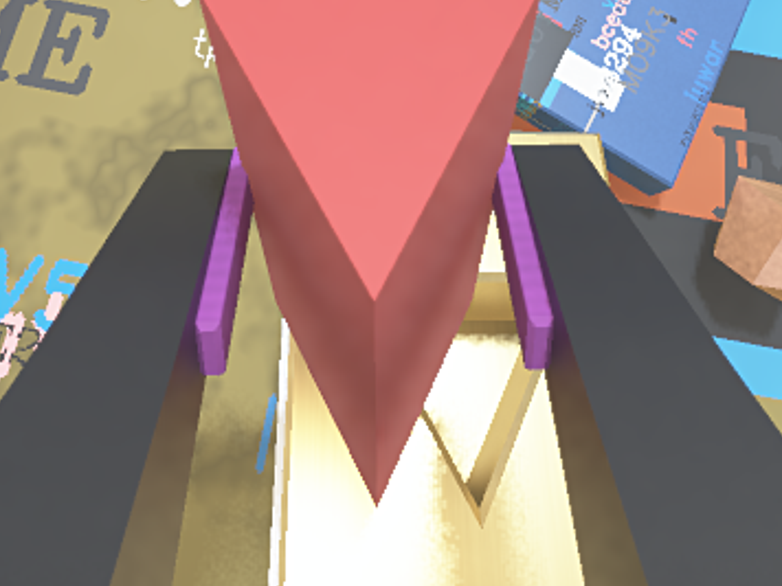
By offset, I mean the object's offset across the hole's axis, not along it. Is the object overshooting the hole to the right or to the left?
left

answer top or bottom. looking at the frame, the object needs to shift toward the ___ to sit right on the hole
top

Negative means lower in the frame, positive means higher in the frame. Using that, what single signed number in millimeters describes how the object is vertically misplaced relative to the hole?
-4 mm

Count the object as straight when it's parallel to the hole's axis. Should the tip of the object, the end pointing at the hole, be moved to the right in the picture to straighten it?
No

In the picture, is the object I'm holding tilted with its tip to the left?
No

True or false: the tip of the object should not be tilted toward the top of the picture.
False

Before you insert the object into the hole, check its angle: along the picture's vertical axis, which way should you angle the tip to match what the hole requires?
Up

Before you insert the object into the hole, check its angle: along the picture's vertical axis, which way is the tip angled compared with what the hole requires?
Down
